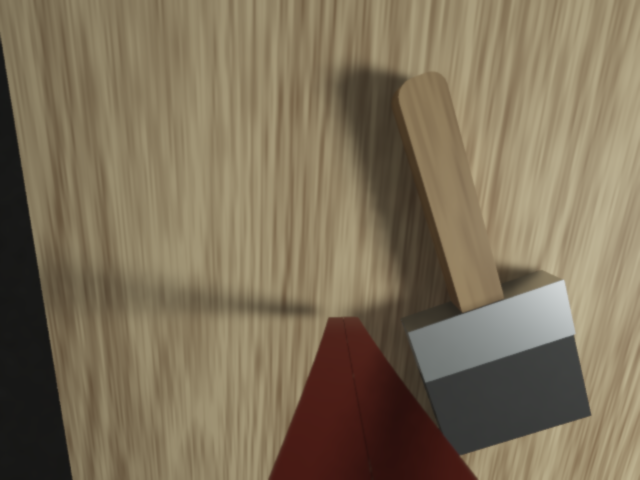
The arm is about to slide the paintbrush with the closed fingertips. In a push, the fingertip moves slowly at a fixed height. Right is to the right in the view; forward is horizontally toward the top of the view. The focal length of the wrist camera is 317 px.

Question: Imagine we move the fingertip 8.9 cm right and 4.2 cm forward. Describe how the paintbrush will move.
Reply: It slides, and turns clockwise by about 40° (seen from above).

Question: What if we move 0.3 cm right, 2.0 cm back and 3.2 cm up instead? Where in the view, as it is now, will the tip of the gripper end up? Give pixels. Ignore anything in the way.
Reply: (356, 415)

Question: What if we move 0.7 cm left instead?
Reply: (327, 321)

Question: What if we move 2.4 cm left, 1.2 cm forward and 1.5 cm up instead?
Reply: (283, 312)

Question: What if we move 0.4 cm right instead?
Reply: (352, 321)
